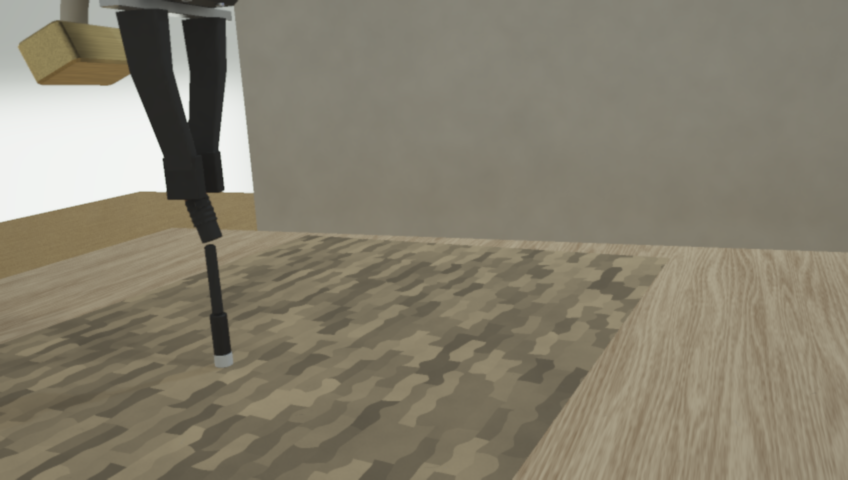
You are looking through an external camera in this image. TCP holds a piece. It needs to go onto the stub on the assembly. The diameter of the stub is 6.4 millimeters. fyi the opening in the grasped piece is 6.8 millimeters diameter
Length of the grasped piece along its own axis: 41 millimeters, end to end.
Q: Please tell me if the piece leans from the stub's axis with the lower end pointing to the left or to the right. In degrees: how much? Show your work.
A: Lower end at (212, 240)
20 mm back along its center line: (199, 206)
If it were straight, that would be at (208, 204)
The difference has a component of 9.3 px to the left
At about 1.9 px/mm, that's 9.3 / 1.9 = 4.9 mm
Its upper end leans asin(4.9 / 20) = 14° that way, so its lower end points to the right
Answer: Right, 14°
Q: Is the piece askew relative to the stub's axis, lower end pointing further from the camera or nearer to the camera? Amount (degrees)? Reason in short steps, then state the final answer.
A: If it were straight, the piece would be seen about 79° from end-on
It's seen about 94° from end-on
Its upper end leans 94 - 79 = 15° further from the camera, so its lower end points nearer to the camera
Answer: Nearer, 15°
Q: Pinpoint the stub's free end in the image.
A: (209, 244)
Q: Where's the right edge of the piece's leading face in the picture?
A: (222, 236)
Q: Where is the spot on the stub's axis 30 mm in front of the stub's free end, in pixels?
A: (203, 190)
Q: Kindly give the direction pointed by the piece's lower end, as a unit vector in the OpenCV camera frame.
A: [0.36, 0.93, 0.03]
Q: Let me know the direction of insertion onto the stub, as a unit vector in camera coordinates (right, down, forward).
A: [0.06, 0.98, 0.21]
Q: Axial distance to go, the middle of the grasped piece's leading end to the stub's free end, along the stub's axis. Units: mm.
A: 2.1 mm
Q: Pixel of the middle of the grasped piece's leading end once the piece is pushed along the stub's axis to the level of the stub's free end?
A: (213, 243)
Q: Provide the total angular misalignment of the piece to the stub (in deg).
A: 21°
